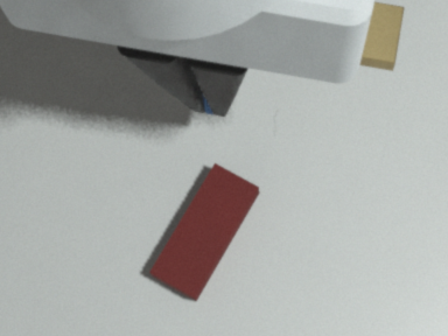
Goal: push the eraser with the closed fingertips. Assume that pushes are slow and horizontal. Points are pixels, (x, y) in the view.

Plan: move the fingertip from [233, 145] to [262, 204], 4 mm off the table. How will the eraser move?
It slides, and turns clockwise by about 20° (seen from above).

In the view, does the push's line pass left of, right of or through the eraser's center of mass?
Right of it
